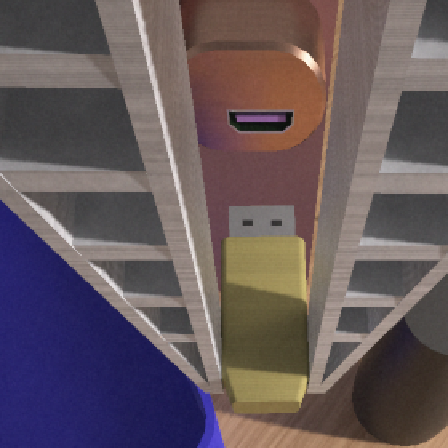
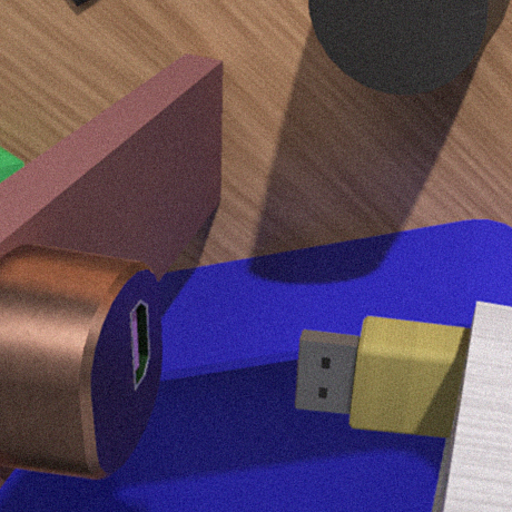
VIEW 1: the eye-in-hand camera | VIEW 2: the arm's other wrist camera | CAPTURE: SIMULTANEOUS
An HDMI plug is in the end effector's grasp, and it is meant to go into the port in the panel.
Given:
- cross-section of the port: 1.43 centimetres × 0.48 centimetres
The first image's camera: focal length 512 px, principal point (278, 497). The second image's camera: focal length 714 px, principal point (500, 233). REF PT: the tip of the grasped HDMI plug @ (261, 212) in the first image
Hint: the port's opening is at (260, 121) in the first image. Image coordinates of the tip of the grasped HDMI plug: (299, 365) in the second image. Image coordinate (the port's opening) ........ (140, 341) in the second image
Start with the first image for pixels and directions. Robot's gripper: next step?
Tilt the HDMI plug's tail end 3.2° closer to the camera, pivoting on its tip. Then slide it straight in.
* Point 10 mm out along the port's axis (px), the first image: (261, 157)
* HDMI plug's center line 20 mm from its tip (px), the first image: (263, 296)
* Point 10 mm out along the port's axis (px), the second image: (206, 351)
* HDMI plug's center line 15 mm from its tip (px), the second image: (393, 376)
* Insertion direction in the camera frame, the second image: [-0.98, -0.18, -0.10]
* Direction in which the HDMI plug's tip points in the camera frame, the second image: [-0.98, -0.14, -0.14]
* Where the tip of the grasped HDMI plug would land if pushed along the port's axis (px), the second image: (141, 341)
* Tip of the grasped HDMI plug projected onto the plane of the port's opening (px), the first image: (261, 122)
